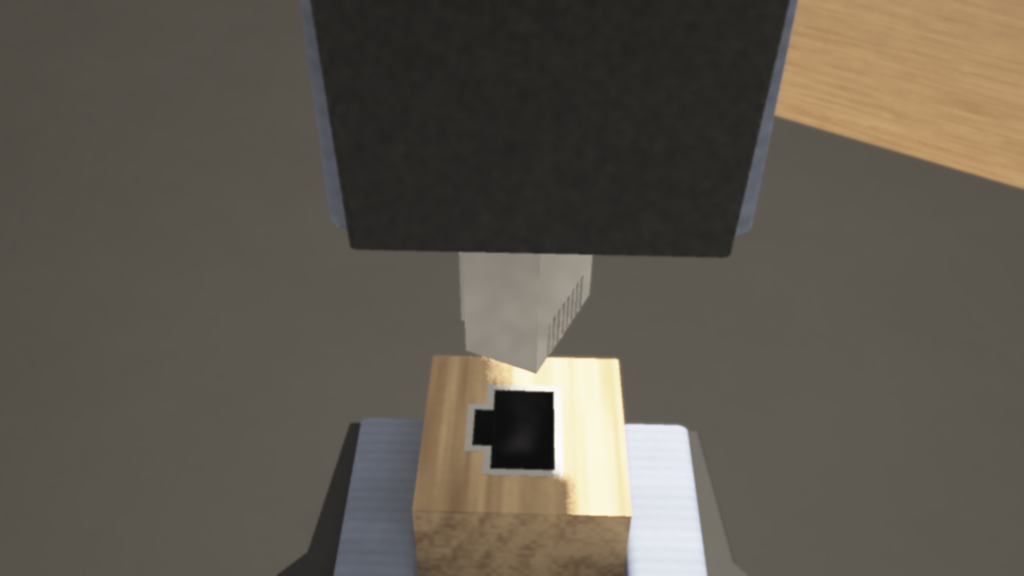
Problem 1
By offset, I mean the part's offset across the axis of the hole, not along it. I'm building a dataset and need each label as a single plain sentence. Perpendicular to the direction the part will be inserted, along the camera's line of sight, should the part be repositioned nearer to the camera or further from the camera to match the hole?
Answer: It should be repositioned further from the camera.
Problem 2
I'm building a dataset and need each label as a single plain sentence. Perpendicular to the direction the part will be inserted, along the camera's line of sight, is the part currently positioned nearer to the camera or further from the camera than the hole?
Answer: It is positioned nearer to the camera.
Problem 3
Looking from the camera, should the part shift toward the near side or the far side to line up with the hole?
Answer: Far side
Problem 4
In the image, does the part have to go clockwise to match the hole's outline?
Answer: No.
